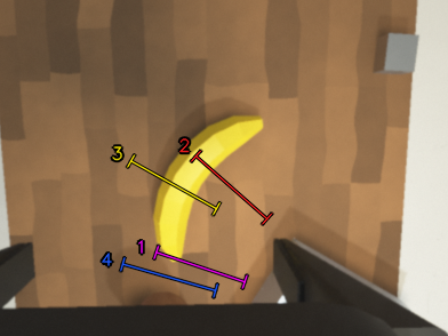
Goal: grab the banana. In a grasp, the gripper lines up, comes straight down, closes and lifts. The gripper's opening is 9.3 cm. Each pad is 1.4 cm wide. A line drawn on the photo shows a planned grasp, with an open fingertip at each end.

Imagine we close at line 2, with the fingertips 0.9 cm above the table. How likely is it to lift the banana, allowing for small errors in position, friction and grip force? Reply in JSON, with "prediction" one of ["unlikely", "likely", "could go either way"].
{"prediction": "unlikely"}
